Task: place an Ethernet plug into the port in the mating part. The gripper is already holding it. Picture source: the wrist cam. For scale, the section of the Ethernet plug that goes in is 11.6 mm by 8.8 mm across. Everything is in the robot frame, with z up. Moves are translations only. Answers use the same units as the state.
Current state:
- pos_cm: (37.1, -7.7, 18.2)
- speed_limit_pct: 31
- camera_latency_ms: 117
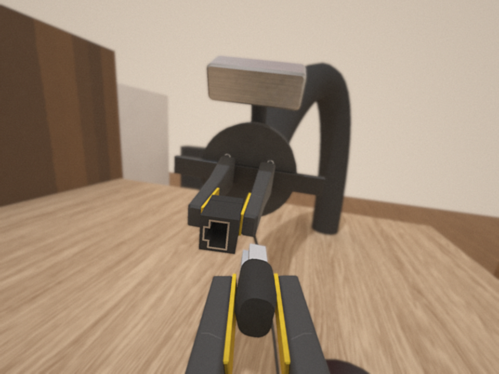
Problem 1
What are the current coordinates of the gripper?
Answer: (37.1, -7.7, 18.2)
